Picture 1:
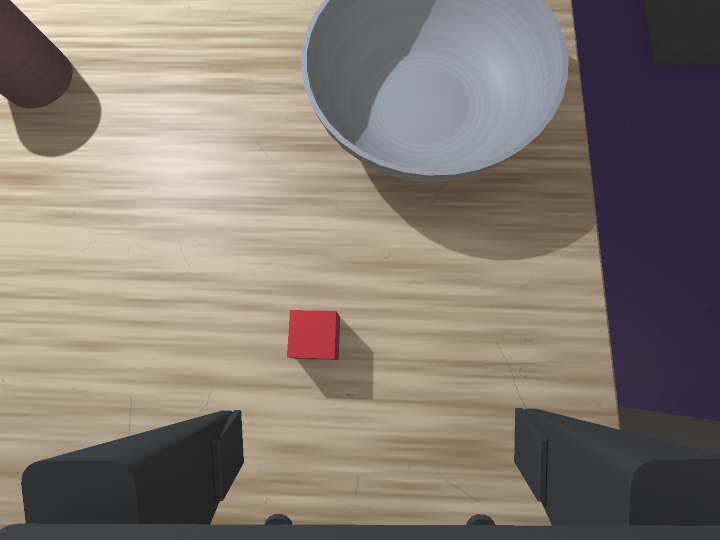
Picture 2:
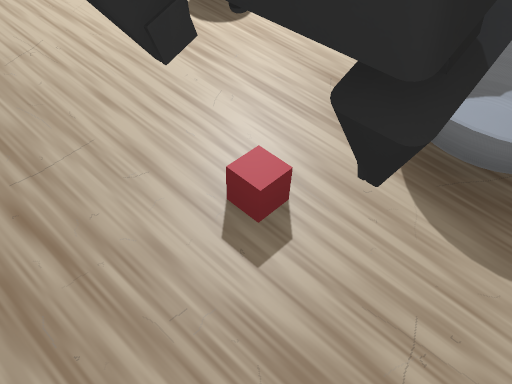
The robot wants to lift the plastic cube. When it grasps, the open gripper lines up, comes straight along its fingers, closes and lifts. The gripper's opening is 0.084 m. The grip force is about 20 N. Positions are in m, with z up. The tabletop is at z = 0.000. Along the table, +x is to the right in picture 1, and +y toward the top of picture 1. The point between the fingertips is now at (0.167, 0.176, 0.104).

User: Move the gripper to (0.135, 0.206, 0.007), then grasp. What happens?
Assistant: It's held firmly, and lifts cleanly.

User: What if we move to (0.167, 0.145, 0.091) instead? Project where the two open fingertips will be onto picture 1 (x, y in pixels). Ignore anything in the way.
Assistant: (250, 531) and (510, 532)

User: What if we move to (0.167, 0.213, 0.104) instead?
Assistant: (250, 318) and (503, 314)

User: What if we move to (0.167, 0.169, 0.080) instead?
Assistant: (262, 445) and (493, 445)

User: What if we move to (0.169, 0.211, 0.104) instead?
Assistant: (257, 322) and (511, 318)

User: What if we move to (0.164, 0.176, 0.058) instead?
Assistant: (270, 417) and (469, 416)

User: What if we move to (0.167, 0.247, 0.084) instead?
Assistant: (270, 238) and (481, 234)

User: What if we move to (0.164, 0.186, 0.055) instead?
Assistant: (274, 394) and (467, 393)
